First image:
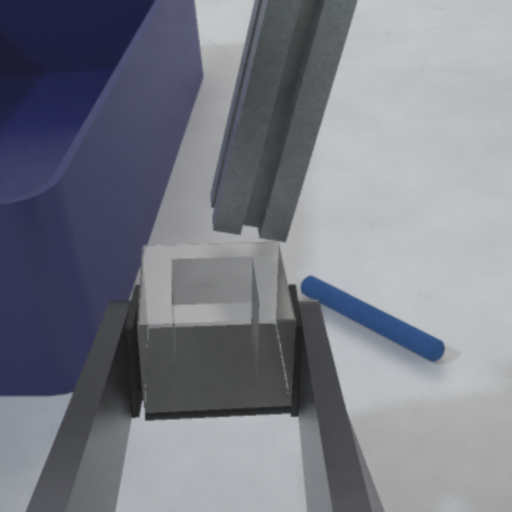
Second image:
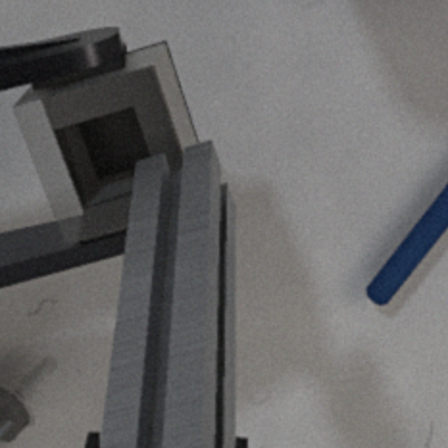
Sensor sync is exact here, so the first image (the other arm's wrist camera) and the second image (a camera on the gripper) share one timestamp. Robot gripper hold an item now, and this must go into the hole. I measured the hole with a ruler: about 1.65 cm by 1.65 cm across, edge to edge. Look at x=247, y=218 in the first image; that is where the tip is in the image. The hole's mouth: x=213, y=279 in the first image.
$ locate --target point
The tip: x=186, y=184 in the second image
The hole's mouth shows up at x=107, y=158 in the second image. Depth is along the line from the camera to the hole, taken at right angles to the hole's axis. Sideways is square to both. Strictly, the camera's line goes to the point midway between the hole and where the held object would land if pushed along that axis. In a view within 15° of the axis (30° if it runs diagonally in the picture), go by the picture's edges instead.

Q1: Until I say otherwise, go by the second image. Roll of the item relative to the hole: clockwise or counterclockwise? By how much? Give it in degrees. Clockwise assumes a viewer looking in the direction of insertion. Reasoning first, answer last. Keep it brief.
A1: Across its tip, its midline runs from x=150, y=194 to x=224, y=173
Matched to the hole, that would run from x=149, y=194 to x=224, y=174
So it's rolled about 0°
So: 0°
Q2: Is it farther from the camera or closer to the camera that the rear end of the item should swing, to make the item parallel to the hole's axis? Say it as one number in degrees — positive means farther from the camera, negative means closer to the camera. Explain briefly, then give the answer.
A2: If it were straight, the item would be seen about 18° from end-on
It's seen about 29° from end-on
Its rear end leans 29 - 18 = 11° farther from the camera, so its tip points closer to the camera
So: -11
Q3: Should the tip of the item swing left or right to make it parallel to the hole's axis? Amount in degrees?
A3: 7° right
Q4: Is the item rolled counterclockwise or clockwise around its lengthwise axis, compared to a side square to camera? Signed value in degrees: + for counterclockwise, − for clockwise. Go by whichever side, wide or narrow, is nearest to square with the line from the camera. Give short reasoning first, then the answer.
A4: Across its tip, its midline runs from x=150, y=194 to x=224, y=173
Square to the camera, that would run from x=147, y=181 to x=225, y=187
So it's rolled about 22° counterclockwise
So: 22
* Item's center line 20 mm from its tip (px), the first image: x=270, y=129
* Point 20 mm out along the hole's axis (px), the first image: x=212, y=187
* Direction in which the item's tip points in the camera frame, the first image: [-0.24, 0.80, 0.54]
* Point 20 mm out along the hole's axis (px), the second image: x=91, y=190
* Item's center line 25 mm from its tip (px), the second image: x=182, y=255
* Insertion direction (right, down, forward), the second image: [0.04, -0.48, 0.88]
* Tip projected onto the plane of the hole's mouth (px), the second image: x=189, y=175
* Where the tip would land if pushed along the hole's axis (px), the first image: x=246, y=241
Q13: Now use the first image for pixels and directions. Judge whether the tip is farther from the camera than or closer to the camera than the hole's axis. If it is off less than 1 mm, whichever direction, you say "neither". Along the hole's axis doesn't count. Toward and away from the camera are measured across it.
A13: Farther
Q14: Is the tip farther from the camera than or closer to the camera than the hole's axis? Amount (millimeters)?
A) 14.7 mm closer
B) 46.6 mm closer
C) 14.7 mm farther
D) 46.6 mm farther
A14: C
